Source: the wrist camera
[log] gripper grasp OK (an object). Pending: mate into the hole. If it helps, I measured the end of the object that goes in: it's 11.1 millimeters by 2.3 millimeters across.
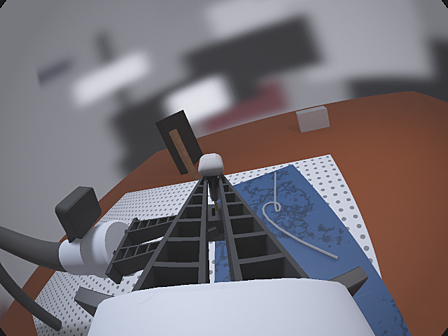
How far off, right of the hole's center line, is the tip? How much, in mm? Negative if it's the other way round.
3
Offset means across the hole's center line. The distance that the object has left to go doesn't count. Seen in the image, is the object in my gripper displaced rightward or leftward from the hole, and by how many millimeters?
Rightward, 3 mm
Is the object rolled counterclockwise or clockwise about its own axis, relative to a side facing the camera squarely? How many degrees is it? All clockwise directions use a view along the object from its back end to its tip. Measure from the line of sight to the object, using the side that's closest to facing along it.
Can't tell exactly from this view: somewhere between 20 degrees clockwise and 12 degrees counterclockwise. I'd look again from closer, or from another side.
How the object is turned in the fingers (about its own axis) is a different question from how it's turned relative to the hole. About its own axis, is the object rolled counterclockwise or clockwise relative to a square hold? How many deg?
Can't tell exactly from this view: somewhere between 25 degrees clockwise and 7 degrees counterclockwise. I'd look again from closer, or from another side.
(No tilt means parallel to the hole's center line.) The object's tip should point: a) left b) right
a
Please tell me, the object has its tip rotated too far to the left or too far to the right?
Too far to the right.
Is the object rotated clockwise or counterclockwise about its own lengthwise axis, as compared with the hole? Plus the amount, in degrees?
Hard to tell from this view: somewhere between 10 degrees clockwise and 22 degrees counterclockwise. A closer look or another angle would help.
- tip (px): (216, 207)
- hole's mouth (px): (213, 211)
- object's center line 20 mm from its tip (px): (213, 185)
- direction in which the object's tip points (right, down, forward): [0.09, 0.93, 0.35]
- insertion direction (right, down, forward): [0.03, 0.94, 0.34]
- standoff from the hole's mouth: 5 mm
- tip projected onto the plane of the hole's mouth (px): (216, 211)
